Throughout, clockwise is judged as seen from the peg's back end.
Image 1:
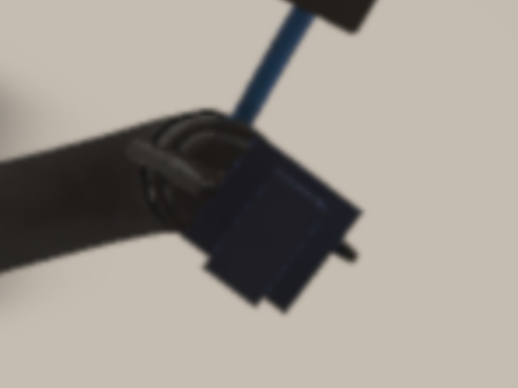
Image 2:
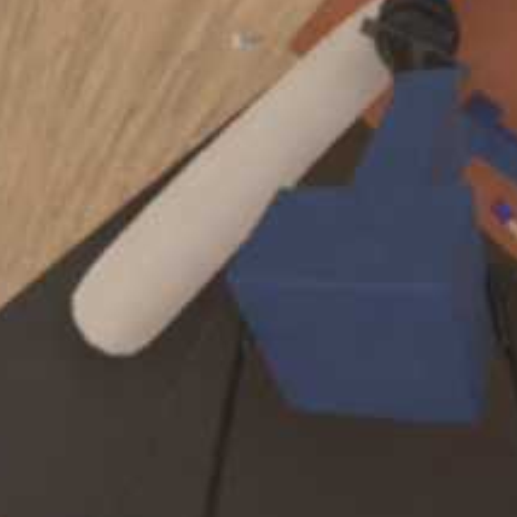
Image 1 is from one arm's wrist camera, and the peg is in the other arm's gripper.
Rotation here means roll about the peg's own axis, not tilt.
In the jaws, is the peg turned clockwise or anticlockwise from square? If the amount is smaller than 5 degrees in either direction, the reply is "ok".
Anticlockwise
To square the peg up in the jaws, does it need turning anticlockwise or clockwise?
Clockwise
